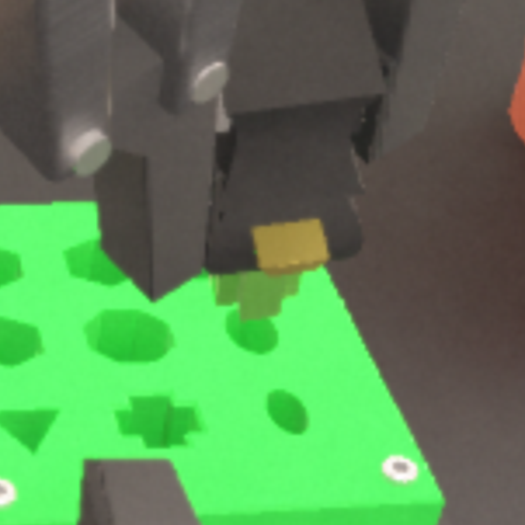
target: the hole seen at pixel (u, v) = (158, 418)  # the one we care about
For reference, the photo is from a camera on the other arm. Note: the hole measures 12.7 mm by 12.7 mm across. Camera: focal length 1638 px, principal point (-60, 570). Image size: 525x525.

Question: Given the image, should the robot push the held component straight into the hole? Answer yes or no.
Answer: No. Swing the held component's tail end 3° right and 21° farther from the camera, pivoting on its tip. Roll it 3° counterclockwise, as seen from its tail end. Move the held component 9.9 mm left and 1.1 mm farther from the camera. Then guide it straight in.
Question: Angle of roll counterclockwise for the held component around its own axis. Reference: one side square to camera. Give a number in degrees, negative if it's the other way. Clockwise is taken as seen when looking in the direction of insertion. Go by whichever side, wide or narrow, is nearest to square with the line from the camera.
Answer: 17
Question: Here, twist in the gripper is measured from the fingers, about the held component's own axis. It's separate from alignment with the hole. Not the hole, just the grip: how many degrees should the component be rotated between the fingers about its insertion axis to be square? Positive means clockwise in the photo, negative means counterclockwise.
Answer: -29°
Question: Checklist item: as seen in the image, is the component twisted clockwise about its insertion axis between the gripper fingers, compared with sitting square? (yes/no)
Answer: Yes
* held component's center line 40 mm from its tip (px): (280, 91)
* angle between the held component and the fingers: 0°
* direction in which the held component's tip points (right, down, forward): [0.09, 0.42, 0.90]
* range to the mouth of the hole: 25.5 cm
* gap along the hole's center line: 27.0 mm
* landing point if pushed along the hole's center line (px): (221, 434)
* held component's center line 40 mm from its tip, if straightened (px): (309, 17)
